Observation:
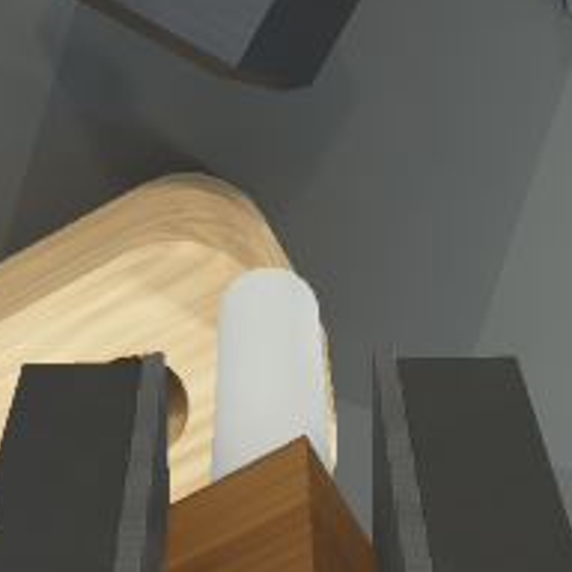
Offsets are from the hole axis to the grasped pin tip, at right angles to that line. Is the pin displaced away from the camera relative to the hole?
No

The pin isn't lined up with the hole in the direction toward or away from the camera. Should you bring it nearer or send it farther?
Farther

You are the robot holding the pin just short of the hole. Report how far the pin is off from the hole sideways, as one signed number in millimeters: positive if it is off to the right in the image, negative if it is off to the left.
+9.8 mm

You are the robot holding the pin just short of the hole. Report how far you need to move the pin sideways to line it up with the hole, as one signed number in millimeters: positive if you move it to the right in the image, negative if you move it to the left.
-9.8 mm

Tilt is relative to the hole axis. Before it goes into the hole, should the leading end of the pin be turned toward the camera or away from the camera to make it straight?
away

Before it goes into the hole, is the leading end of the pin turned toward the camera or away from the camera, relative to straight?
toward
